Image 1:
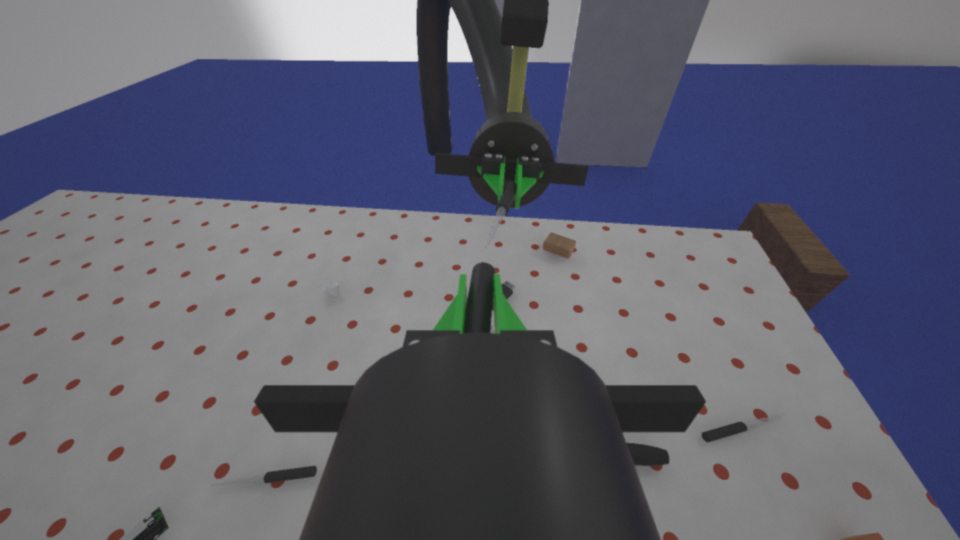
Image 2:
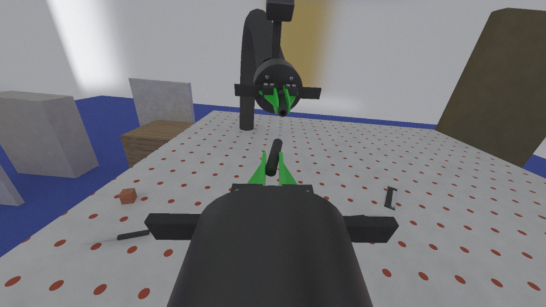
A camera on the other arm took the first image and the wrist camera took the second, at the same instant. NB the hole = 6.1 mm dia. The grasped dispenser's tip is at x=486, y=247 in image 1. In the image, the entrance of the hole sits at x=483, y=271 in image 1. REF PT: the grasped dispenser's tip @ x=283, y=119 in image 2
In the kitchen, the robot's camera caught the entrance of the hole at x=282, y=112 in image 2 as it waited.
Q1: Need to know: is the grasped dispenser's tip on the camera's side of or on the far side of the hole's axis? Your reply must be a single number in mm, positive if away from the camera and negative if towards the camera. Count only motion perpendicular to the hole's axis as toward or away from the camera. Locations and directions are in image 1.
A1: -1.2

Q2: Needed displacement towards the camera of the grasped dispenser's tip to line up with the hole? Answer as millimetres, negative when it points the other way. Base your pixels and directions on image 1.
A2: -1.2

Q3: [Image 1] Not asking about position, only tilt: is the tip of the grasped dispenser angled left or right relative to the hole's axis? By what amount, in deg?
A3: 9° left

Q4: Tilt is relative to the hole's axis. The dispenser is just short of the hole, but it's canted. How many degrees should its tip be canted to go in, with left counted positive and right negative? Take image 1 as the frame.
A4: -9°
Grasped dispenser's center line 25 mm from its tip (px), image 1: x=495, y=224
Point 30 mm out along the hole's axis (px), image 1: x=487, y=238
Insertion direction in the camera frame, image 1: [-0.08, 0.58, -0.81]
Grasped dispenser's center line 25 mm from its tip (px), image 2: x=280, y=131
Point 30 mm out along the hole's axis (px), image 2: x=283, y=125
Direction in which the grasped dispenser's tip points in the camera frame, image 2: [0.16, -0.58, 0.80]
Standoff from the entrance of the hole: 19.2 mm
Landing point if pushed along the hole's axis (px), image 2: x=283, y=111
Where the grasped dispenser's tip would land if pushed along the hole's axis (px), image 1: x=483, y=269

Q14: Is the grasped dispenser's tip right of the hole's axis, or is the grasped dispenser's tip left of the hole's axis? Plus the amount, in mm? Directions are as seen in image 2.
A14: 0.4 mm right

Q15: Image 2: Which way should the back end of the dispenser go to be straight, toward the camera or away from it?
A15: Away from the camera, by 2°.
